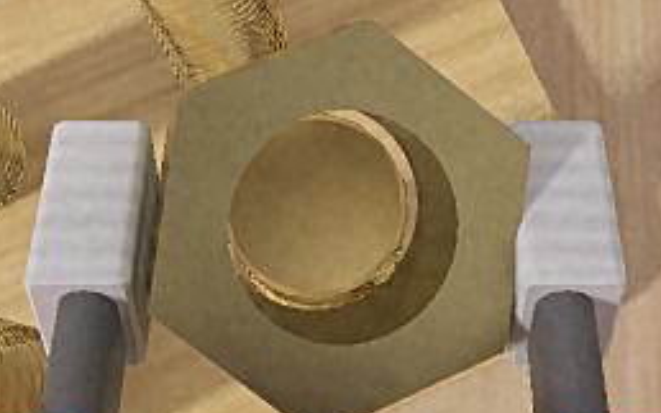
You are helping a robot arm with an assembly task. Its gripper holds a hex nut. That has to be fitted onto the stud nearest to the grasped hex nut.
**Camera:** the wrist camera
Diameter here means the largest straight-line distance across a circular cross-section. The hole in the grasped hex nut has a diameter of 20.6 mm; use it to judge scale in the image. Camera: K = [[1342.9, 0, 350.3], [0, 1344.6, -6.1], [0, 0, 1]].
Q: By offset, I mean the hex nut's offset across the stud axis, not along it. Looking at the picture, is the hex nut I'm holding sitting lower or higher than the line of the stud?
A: lower
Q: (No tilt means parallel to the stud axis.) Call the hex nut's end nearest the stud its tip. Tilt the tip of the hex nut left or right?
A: Right
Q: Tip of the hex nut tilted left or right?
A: Left
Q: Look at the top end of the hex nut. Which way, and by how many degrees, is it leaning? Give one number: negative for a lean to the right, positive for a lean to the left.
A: -10°
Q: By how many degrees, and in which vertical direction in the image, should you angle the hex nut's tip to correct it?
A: 15° down
